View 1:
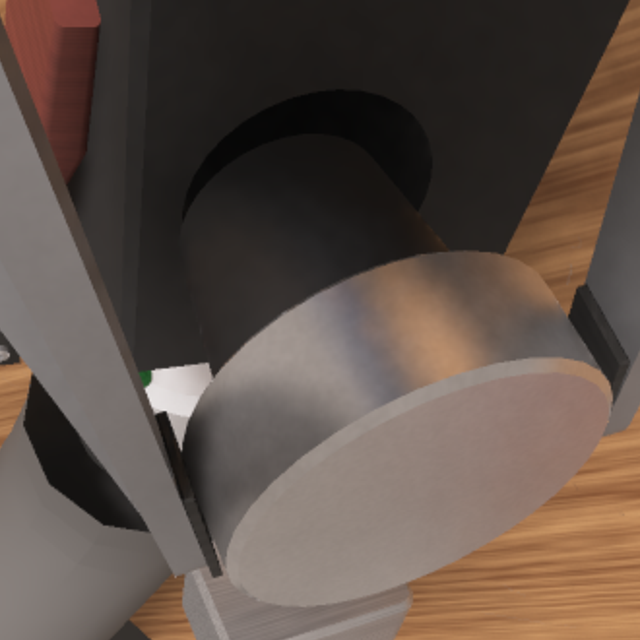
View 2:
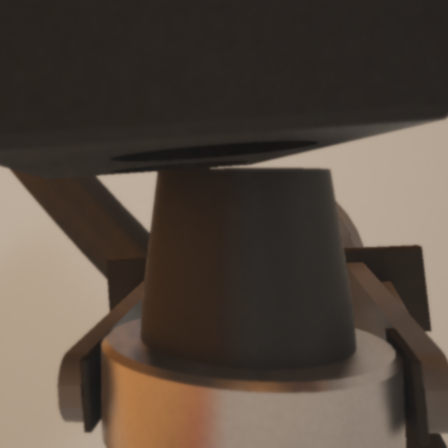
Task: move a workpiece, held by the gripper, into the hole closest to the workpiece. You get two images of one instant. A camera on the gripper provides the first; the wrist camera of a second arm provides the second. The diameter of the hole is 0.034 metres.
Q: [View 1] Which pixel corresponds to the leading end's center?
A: (283, 226)
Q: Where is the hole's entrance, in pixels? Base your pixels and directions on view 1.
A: (310, 202)
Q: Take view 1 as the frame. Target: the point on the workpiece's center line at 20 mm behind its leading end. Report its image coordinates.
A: (345, 346)
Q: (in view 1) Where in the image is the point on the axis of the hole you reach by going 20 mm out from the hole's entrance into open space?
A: (362, 322)
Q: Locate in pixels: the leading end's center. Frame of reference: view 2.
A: (241, 170)
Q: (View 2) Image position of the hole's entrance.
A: (211, 152)
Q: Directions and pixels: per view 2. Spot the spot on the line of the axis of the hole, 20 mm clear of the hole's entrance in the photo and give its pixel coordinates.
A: (221, 274)
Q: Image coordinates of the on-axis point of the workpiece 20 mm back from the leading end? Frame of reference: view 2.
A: (243, 293)
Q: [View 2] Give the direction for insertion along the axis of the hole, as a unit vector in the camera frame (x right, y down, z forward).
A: [-0.07, -0.99, 0.09]
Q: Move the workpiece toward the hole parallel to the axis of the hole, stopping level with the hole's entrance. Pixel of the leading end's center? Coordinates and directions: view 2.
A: (239, 150)
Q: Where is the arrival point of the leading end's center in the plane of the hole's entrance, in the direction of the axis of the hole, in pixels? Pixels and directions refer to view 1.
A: (275, 206)
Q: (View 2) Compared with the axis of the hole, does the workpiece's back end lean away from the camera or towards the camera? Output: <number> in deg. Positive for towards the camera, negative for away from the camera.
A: -0.2
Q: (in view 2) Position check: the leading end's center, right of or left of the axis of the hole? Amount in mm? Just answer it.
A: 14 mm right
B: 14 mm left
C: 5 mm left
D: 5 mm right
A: D
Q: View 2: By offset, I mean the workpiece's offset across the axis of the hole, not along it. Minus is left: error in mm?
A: 5 mm
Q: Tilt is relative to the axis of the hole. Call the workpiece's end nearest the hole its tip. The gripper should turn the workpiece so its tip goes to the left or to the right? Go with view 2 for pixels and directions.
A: So the tip goes to the left.
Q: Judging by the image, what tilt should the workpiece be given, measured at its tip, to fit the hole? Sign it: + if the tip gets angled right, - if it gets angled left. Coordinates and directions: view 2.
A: -4.0°
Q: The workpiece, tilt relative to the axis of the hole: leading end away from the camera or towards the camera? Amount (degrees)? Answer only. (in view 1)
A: 1.0 deg towards
